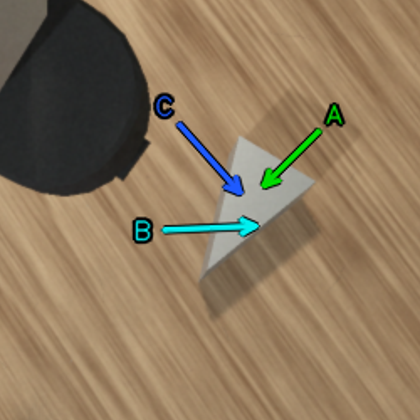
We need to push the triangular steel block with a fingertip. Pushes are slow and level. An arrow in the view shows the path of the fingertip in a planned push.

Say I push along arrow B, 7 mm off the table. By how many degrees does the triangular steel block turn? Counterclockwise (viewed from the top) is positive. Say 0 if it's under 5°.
44
